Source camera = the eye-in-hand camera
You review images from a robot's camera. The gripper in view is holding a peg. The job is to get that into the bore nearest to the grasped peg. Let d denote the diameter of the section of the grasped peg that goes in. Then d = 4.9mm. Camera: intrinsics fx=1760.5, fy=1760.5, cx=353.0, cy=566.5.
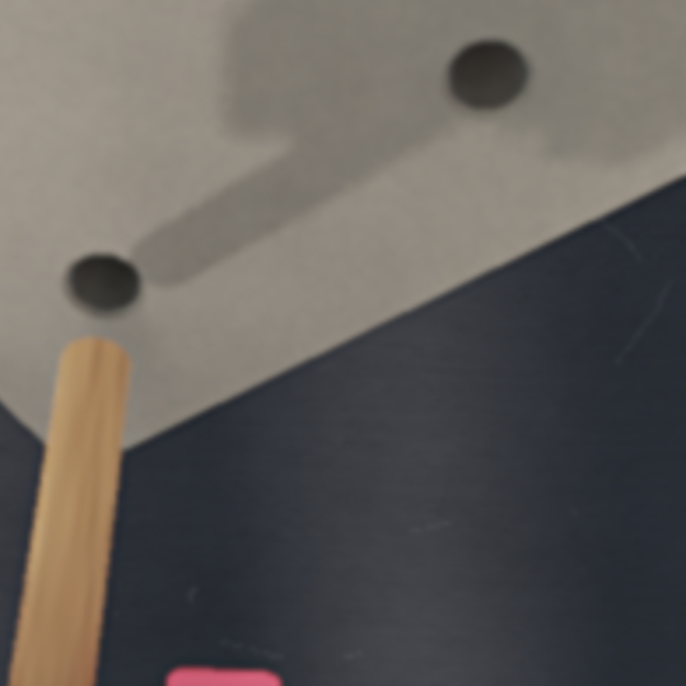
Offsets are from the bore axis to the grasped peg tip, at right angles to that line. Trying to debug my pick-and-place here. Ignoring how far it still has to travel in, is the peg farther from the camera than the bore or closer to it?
Farther
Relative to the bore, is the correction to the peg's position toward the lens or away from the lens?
Toward the lens
